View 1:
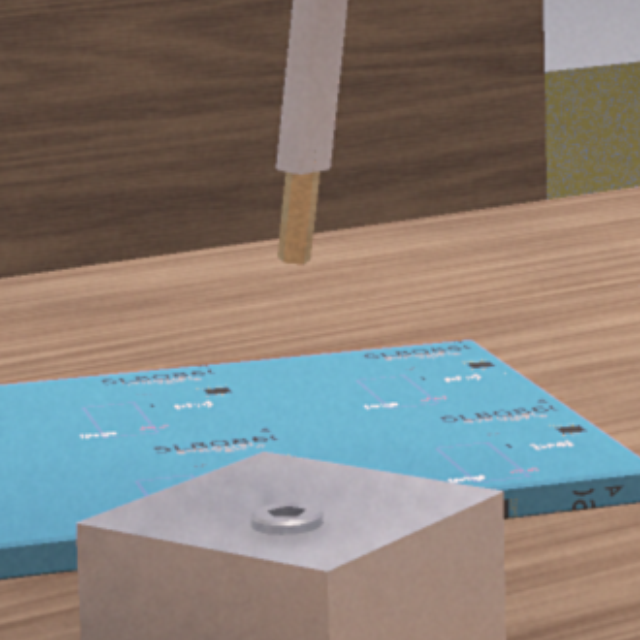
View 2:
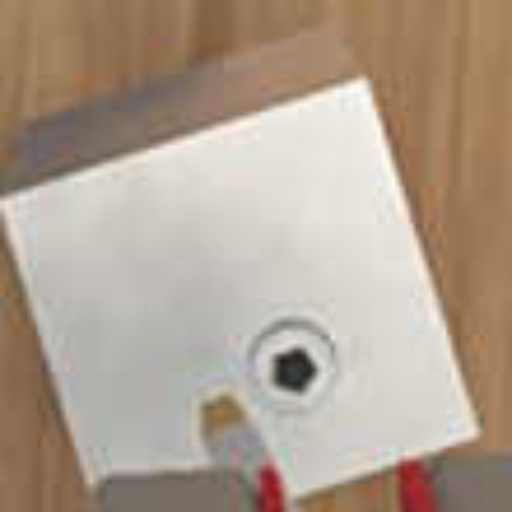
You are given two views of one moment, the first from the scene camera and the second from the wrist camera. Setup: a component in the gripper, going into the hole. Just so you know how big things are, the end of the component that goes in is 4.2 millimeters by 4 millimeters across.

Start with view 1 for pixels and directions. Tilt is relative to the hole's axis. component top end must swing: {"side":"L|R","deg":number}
{"side":"L","deg":7}
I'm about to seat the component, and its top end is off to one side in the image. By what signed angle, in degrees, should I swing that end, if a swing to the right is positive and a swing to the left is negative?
-7°
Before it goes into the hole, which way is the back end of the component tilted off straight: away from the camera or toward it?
The back end is tilted 3° toward the camera.
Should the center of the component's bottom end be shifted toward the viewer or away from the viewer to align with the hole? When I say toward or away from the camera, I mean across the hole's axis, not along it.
toward
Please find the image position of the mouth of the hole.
(286, 511)
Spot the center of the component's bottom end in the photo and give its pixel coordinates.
(293, 260)
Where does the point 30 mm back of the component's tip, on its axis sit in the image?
(318, 25)
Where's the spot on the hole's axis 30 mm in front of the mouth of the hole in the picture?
(280, 271)
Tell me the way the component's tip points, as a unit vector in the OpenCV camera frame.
[-0.12, 0.98, 0.16]
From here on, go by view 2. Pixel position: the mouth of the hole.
(294, 370)
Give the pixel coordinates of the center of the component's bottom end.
(221, 418)
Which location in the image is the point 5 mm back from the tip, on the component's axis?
(230, 439)
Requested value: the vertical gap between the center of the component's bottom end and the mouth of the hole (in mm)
29.1 mm
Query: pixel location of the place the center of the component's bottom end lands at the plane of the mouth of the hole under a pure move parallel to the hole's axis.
(212, 293)
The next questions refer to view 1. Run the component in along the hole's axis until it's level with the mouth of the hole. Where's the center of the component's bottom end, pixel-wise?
(300, 486)
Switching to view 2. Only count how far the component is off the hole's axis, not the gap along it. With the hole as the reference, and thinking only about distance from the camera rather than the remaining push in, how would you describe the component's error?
Closer to the camera than the target
